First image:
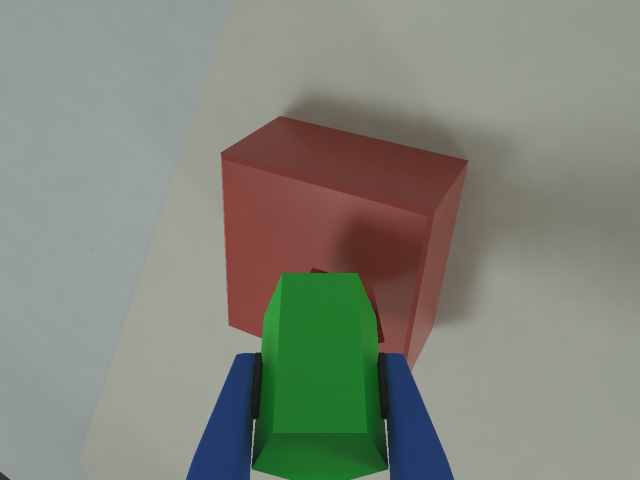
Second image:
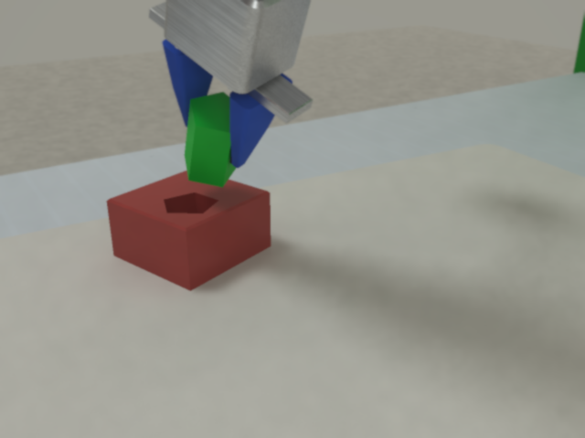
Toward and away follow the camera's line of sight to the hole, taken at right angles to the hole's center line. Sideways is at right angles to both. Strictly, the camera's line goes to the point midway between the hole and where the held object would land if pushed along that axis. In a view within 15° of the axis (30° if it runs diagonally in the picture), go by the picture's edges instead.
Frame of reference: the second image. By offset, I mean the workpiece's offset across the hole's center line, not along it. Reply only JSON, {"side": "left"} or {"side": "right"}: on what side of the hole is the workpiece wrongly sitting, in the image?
{"side": "right"}

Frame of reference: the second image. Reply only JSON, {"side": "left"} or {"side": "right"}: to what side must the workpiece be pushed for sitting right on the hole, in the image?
{"side": "left"}

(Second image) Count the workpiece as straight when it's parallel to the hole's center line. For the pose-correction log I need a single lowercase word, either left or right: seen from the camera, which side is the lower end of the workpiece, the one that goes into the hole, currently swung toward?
left

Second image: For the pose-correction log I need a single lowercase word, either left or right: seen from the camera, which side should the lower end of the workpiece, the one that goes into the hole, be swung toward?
right

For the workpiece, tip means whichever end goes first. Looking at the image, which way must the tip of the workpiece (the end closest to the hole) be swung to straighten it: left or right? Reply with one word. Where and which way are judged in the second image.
right

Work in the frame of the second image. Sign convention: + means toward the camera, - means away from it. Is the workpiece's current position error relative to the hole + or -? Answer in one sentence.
The error is -.

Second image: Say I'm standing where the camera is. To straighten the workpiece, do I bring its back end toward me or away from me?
Away
